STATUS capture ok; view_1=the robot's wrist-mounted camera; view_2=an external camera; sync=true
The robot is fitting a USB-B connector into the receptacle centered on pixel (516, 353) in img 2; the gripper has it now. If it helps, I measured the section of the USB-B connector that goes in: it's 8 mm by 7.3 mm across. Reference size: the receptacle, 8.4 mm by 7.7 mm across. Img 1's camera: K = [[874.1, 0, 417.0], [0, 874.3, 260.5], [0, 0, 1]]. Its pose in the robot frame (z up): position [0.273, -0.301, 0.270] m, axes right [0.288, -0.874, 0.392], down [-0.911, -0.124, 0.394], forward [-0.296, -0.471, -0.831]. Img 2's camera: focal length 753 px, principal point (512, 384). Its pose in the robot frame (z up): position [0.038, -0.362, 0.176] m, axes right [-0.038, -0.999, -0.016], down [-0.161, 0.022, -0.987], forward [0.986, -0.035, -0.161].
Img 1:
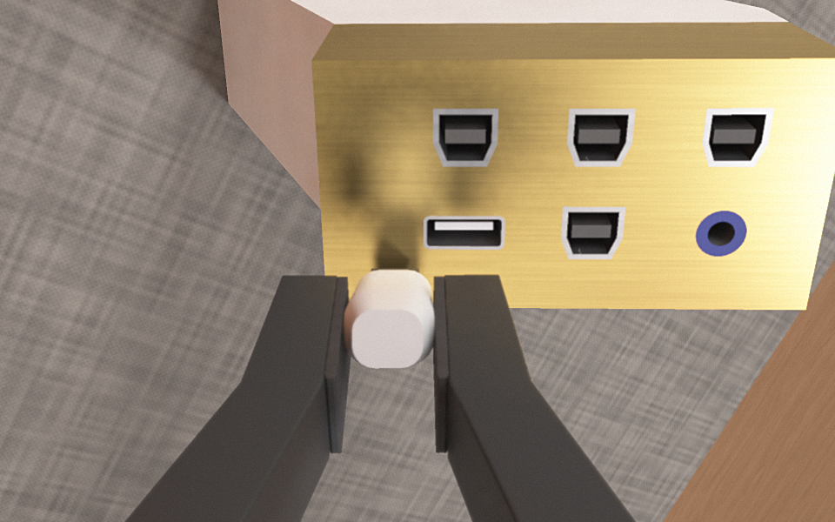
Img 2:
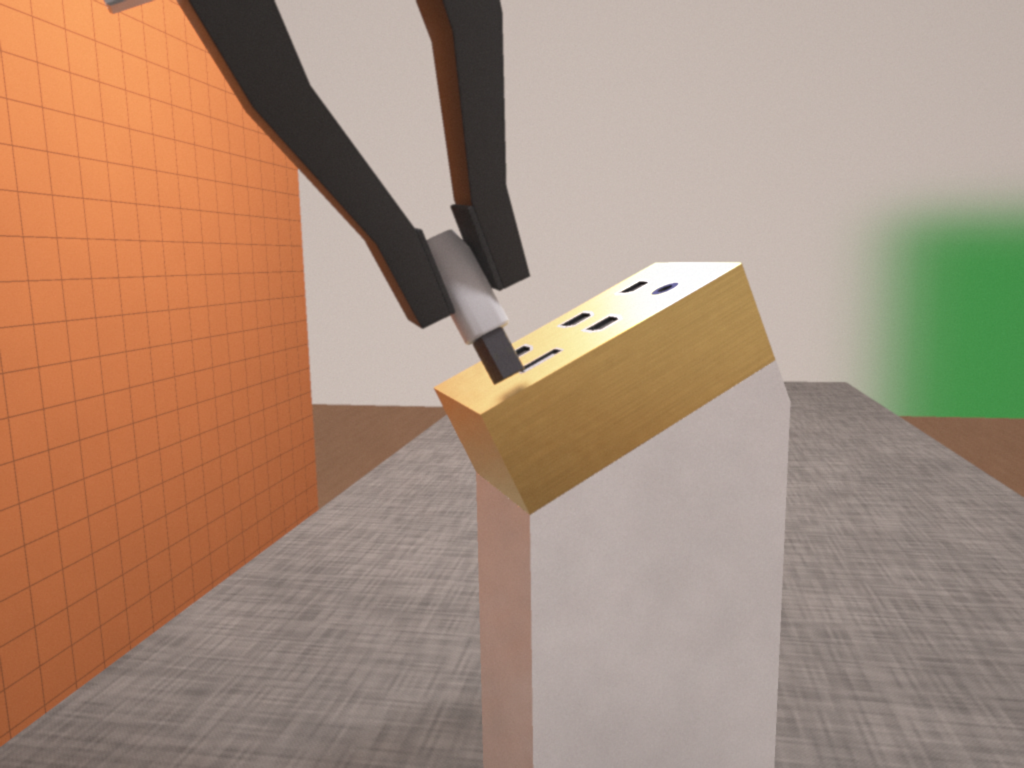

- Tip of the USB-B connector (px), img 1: (395, 289)
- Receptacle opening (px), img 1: (465, 137)
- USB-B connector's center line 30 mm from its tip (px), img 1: (389, 324)
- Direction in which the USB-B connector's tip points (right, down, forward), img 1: [0.00, -0.12, 0.99]
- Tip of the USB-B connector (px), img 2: (510, 376)
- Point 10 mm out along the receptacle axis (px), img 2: (502, 322)
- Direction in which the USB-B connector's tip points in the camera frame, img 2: [0.47, 0.88, -0.02]
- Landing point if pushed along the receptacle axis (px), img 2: (515, 386)
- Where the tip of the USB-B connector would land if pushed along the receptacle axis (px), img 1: (396, 281)
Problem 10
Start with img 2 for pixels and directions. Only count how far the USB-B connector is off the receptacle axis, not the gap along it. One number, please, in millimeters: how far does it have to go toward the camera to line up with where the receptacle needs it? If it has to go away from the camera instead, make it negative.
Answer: -27.9 mm
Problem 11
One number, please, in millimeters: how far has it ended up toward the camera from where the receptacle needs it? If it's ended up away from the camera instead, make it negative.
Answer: +27.9 mm
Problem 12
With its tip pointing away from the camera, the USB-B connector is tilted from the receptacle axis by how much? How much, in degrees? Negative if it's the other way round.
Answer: -18
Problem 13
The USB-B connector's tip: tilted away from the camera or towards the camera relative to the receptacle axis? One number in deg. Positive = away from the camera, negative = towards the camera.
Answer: -18
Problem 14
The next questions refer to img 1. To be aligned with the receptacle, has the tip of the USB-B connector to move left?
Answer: No
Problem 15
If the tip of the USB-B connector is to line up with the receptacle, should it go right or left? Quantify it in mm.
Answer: Right, 10.2 mm
